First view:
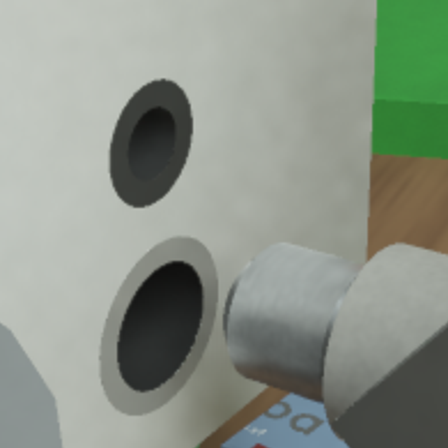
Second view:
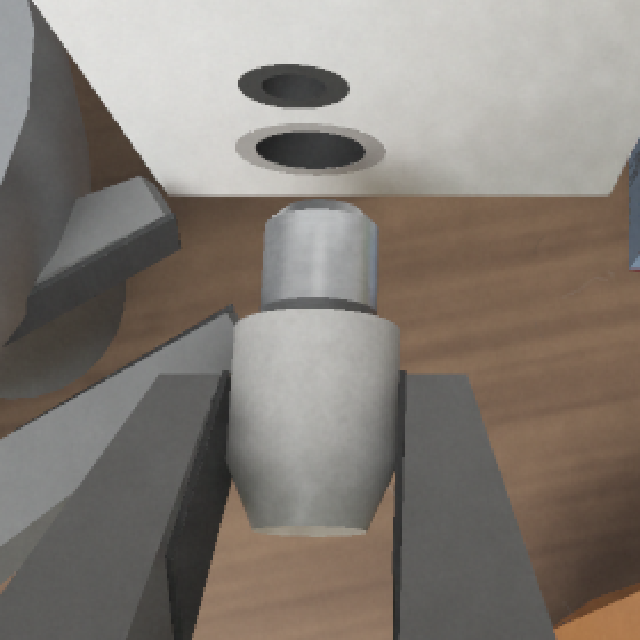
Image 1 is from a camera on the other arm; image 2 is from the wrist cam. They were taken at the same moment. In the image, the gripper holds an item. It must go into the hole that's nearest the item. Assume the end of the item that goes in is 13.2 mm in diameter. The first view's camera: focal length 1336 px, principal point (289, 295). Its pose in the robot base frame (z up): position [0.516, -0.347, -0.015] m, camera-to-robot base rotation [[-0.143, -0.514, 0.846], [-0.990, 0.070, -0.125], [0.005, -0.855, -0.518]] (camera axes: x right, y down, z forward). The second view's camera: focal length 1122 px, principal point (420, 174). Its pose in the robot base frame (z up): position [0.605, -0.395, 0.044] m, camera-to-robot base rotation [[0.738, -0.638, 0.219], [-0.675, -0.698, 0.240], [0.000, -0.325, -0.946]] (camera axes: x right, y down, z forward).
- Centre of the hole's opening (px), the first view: (161, 326)
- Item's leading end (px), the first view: (252, 306)
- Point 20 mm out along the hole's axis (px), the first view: (332, 394)
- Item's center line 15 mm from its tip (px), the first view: (389, 347)
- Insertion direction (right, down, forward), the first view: [-0.83, -0.30, 0.48]
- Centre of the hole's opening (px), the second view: (310, 150)
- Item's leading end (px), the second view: (322, 213)
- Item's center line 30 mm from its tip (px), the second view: (312, 478)
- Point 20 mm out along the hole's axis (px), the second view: (305, 310)
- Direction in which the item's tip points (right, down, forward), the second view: [0.00, -0.92, 0.39]
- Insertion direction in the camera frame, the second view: [0.00, -0.95, 0.33]
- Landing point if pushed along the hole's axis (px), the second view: (325, 137)
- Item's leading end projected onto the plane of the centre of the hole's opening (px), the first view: (173, 277)
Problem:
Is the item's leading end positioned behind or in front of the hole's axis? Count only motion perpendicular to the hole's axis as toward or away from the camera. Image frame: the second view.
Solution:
In front
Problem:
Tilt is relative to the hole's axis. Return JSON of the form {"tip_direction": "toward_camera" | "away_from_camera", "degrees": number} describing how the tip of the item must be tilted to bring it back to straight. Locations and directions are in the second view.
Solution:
{"tip_direction": "toward_camera", "degrees": 4}
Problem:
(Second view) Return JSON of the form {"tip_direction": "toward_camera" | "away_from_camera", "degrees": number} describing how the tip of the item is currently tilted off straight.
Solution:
{"tip_direction": "away_from_camera", "degrees": 4}
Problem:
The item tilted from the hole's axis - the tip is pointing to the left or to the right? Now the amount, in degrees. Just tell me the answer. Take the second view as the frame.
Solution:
Right, 1 degree
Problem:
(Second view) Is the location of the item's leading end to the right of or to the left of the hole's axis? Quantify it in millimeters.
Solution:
Right, 2 mm
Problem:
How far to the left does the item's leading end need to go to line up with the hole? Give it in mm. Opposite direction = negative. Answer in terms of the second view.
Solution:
2
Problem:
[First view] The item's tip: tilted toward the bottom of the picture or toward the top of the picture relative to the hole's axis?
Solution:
Down
